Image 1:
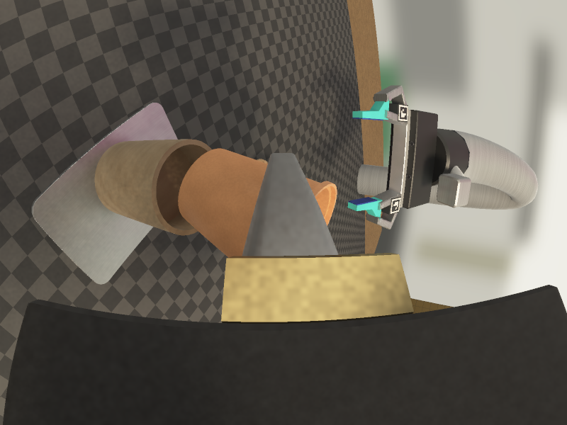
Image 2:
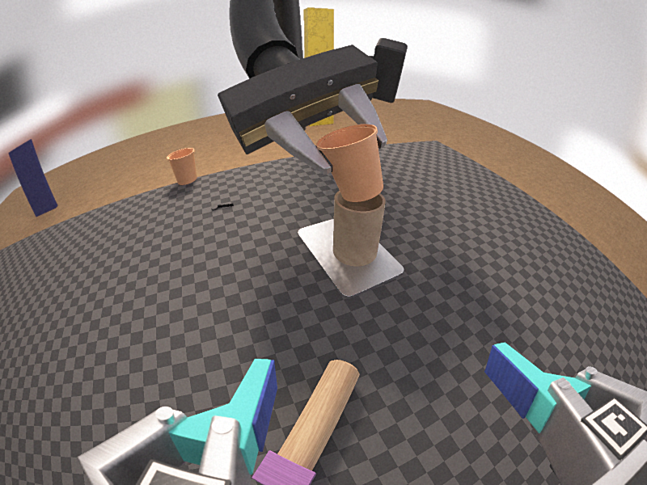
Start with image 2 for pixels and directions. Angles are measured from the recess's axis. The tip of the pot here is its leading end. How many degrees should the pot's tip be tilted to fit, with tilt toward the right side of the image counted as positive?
-18°
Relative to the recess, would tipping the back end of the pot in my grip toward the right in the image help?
Yes
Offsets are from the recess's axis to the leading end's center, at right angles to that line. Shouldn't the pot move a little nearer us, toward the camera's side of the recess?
No
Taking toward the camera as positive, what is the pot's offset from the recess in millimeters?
2 mm
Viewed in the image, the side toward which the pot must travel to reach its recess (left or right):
Left
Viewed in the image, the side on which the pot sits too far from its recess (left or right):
Right
